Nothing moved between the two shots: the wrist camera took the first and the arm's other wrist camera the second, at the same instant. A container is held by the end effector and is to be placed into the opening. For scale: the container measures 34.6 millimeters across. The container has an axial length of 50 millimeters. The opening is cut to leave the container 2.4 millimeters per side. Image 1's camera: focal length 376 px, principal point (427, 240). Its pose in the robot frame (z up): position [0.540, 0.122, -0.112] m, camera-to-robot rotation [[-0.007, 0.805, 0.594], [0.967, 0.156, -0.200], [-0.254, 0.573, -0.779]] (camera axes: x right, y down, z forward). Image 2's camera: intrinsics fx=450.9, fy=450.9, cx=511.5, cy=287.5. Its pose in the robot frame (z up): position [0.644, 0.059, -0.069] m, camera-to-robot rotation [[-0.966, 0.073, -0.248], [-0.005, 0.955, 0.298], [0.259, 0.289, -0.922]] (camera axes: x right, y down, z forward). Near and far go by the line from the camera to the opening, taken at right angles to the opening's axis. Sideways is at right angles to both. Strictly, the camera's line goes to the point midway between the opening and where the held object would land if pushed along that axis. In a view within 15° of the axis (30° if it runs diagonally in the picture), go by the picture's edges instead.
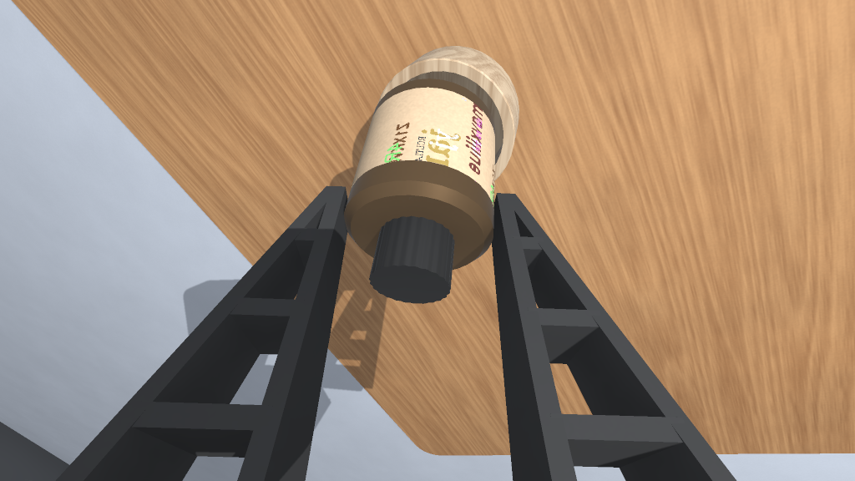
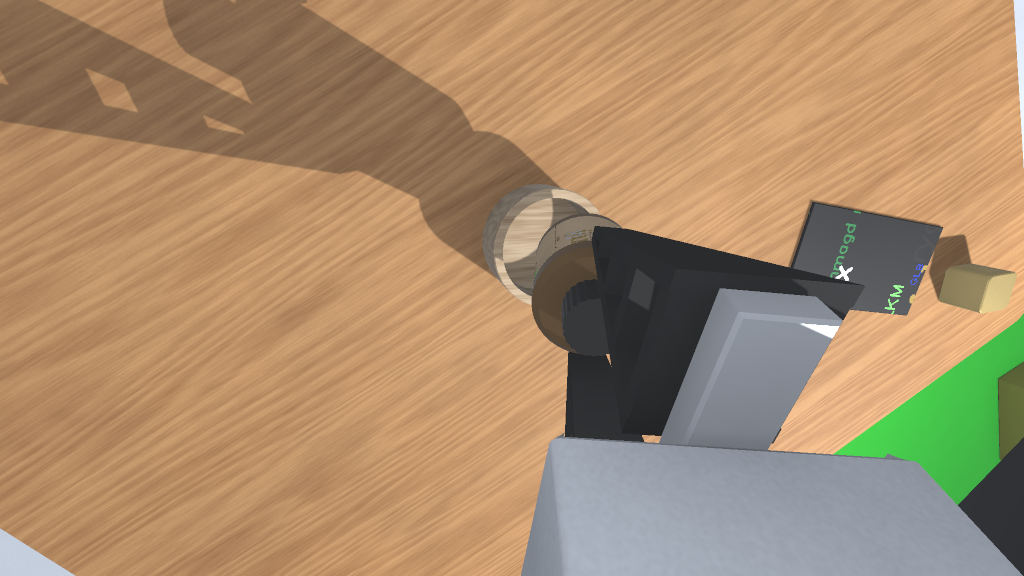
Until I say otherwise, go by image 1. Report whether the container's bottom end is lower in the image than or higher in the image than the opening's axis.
higher
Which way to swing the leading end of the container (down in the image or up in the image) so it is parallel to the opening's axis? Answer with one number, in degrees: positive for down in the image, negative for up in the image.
20
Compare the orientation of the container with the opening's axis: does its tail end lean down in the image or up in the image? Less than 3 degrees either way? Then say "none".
down
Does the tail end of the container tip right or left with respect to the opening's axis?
right
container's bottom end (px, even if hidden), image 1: (433, 130)
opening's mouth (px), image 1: (441, 136)
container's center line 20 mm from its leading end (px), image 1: (425, 182)
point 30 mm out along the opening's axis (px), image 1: (415, 177)
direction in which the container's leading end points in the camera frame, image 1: [0.11, -0.82, 0.56]
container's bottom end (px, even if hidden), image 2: (583, 258)
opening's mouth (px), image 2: (552, 250)
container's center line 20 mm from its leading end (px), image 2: (587, 281)
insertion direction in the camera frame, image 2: [-0.26, -0.29, 0.92]
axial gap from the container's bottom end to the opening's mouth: 13.5 mm
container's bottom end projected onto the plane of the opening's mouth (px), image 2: (569, 250)
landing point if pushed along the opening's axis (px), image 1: (444, 115)
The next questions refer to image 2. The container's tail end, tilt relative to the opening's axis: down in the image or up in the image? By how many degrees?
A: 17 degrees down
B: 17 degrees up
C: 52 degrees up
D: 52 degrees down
A
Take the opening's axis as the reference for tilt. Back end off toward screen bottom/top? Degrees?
Toward screen bottom, 17°
